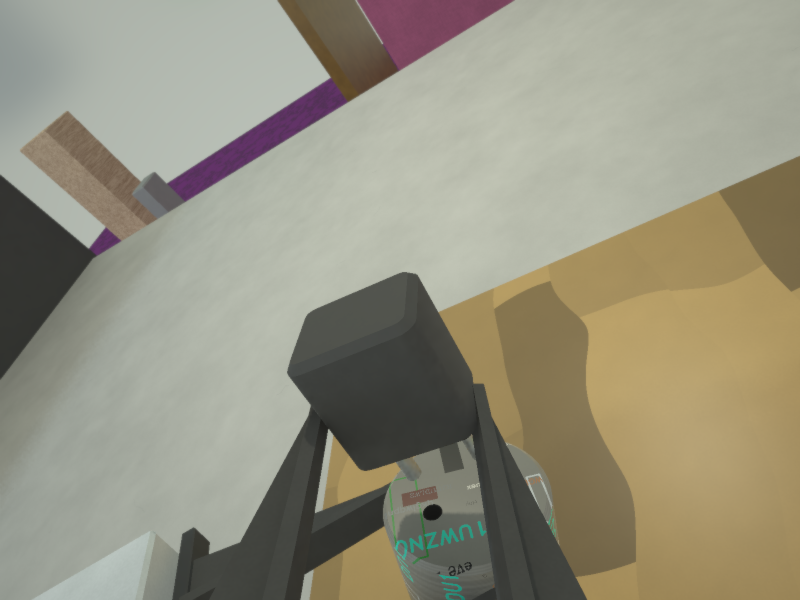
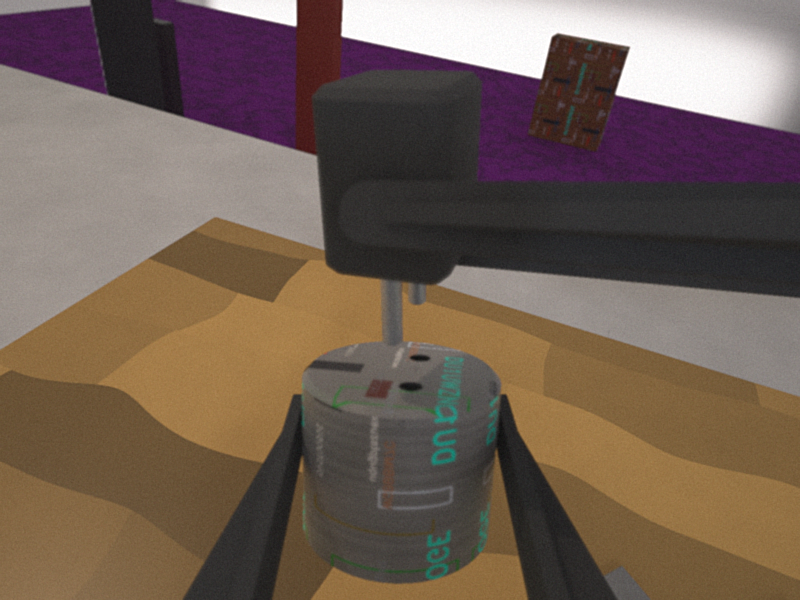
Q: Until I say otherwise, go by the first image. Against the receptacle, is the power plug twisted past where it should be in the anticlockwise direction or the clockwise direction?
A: clockwise
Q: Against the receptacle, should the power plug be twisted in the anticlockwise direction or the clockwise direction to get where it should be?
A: anticlockwise
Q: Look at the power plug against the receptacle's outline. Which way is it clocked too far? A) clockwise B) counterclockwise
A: A
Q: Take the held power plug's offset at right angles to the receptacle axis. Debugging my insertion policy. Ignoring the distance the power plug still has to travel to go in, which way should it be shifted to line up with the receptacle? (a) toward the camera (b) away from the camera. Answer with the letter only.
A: a
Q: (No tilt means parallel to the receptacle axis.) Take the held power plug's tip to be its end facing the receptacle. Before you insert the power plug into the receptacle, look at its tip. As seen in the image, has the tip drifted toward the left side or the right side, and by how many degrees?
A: The right side, 14 degrees
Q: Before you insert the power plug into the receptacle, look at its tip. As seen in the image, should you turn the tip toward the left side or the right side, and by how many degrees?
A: The left side, 14 degrees
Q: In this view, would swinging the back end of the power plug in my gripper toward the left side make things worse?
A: Yes
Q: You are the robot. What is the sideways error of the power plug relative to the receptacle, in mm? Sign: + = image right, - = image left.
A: -2 mm
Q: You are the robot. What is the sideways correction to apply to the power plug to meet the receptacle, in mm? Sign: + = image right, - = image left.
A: +2 mm
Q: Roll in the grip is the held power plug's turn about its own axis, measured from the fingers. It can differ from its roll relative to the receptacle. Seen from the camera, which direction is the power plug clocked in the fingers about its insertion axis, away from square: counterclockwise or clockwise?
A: clockwise
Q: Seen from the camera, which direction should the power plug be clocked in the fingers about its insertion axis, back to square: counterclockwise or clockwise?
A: counterclockwise
